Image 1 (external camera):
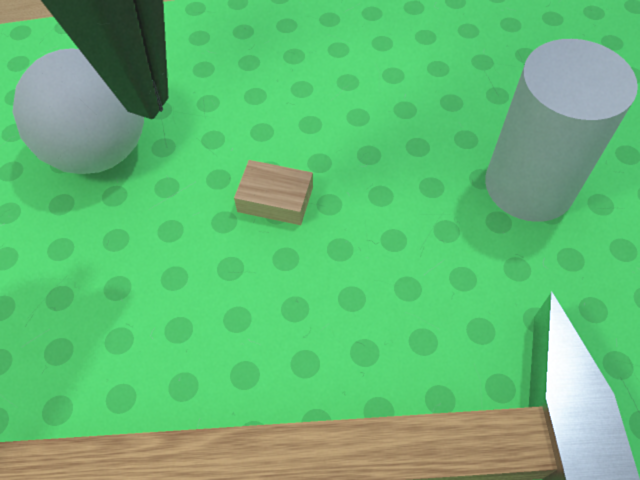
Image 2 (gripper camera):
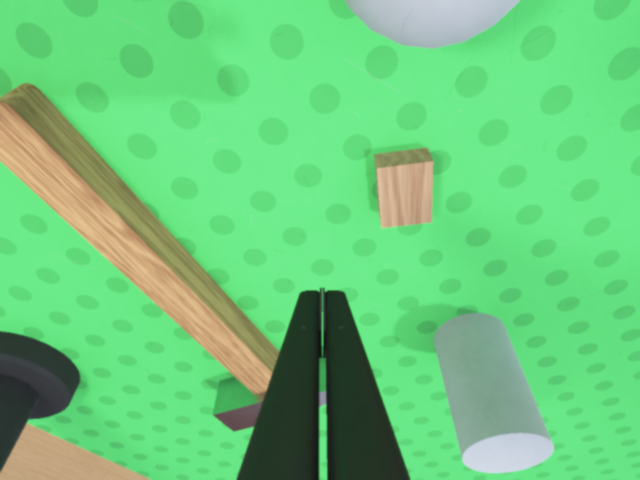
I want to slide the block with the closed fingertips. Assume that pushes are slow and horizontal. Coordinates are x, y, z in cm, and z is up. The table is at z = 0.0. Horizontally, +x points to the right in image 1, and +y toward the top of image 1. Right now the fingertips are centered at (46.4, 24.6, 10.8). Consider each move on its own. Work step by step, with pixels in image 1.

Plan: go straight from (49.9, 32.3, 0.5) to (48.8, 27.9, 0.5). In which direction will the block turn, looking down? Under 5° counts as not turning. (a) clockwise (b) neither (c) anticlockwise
Center of mass: (274, 192)
Path: (268, 127) to (245, 187)
Looking along the push, its line passes 1.7 cm right of the center of mass.
Pushing on the right turns it counterclockwise.
Answer: c

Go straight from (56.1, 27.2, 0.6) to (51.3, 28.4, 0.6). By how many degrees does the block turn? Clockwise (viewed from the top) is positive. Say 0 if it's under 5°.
Center of mass: (274, 192)
Path: (375, 195) to (290, 178)
Looking along the push, its line passes 1.2 cm right of the center of mass.
Pushing on the right turns it counterclockwise.
Answer: -22

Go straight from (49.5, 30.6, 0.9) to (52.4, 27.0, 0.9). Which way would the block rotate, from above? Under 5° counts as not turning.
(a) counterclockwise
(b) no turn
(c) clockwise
Center of mass: (274, 192)
Path: (259, 146) to (309, 196)
Looking along the push, its line passes 1.2 cm left of the center of mass.
Pushing on the left turns it clockwise.
Answer: c

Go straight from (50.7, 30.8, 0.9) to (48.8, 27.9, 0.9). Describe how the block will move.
Center of mass: (274, 192)
Path: (279, 142) to (244, 182)
Looking along the push, its line passes 1.7 cm right of the center of mass.
Pushing on the right turns it counterclockwise.
Answer: It slides, and turns counterclockwise by about 45° (seen from above).

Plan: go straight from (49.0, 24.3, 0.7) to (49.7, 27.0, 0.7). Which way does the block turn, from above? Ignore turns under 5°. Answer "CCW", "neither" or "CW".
Center of mass: (274, 192)
Path: (245, 242) to (260, 199)
Looking along the push, its line passes 0.6 cm left of the center of mass.
Pushing on the left turns it clockwise.
Answer: CW
